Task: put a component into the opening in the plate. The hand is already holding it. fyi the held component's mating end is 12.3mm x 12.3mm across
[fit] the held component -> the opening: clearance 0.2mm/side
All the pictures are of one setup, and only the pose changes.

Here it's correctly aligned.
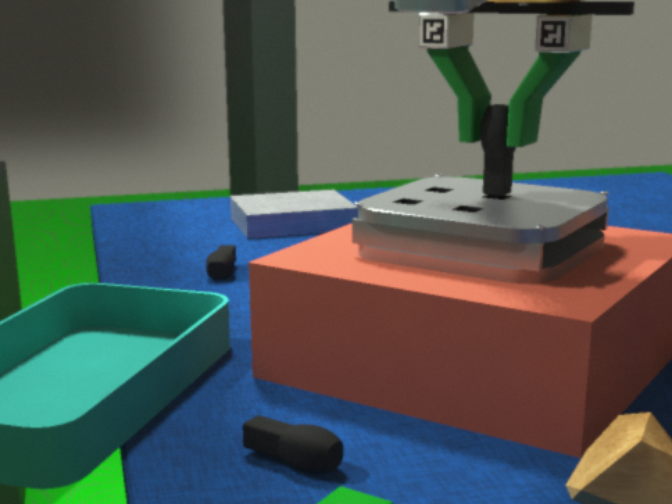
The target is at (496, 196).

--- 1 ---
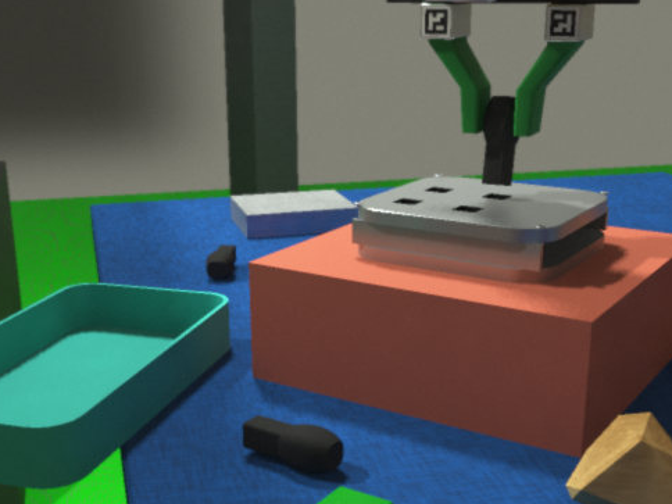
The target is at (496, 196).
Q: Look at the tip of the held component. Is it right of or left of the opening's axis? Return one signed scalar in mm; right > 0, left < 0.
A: -0.5
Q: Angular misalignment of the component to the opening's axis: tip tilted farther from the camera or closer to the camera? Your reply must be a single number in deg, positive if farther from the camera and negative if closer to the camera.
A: -11
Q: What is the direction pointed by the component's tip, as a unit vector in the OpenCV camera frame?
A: [-0.08, 0.98, 0.16]

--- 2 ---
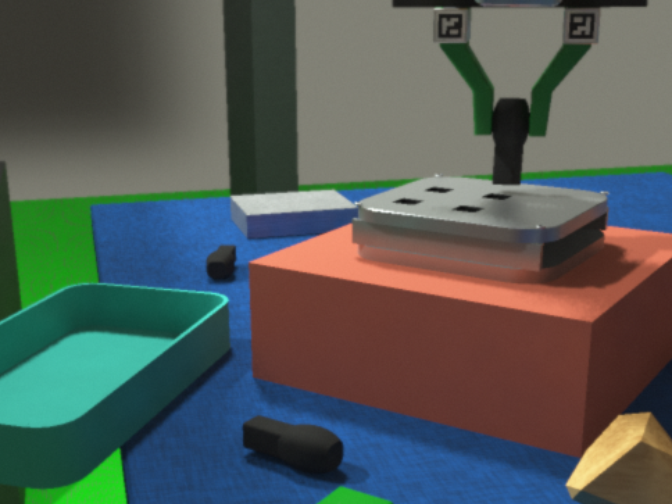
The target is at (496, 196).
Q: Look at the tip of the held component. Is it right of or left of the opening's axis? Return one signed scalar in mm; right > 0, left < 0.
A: +4.6
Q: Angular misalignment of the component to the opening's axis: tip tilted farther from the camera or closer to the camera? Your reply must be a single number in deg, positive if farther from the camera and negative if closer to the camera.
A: -8
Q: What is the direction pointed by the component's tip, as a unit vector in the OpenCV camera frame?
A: [-0.04, 0.98, 0.19]

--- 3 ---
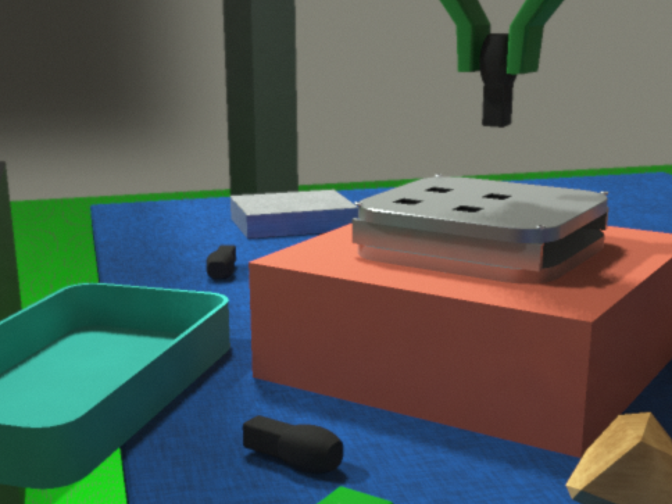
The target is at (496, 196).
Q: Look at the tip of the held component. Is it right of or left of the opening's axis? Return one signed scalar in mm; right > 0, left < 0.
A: -1.9
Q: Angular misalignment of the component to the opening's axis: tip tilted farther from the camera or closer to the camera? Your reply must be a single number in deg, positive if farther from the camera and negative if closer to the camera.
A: +2
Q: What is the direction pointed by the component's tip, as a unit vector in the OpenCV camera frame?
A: [0.01, 0.93, 0.36]

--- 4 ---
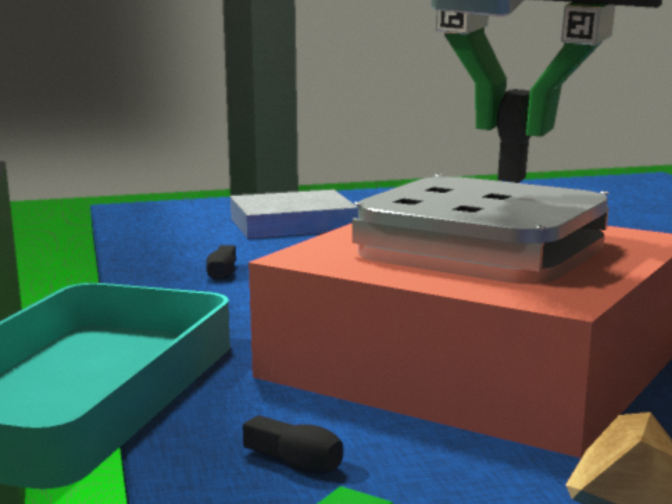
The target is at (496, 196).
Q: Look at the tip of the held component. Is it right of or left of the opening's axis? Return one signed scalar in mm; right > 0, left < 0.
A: +7.1
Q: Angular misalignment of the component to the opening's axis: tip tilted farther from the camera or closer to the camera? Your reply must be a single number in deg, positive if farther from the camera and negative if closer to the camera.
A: +6
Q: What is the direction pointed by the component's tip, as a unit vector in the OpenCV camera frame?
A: [-0.01, 0.91, 0.42]

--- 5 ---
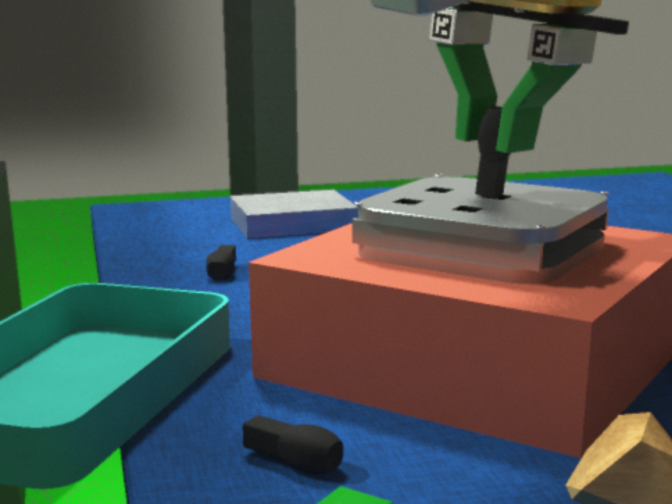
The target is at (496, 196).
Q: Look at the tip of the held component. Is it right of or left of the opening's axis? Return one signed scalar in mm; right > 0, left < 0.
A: -4.1
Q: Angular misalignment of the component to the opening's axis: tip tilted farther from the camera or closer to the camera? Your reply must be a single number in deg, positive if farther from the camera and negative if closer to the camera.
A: +2
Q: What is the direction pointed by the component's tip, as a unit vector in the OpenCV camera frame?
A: [-0.08, 0.92, 0.38]

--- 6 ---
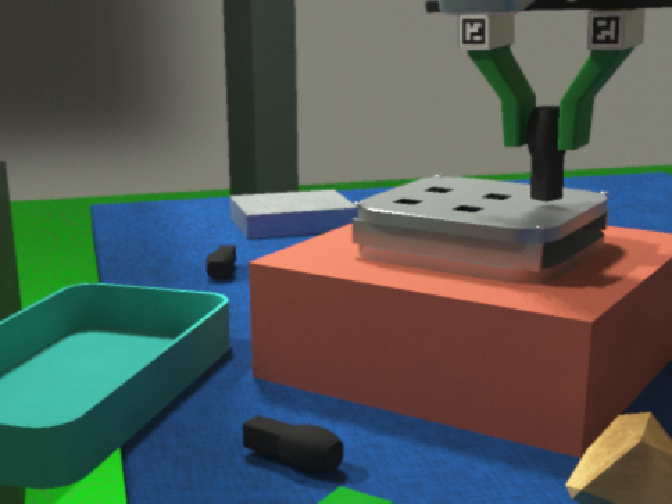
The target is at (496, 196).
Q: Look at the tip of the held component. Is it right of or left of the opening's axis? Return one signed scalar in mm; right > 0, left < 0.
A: +25.3
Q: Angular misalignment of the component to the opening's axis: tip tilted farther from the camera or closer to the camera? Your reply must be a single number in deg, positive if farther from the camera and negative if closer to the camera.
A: +1
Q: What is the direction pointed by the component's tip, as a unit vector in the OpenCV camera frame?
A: [0.05, 0.94, 0.33]
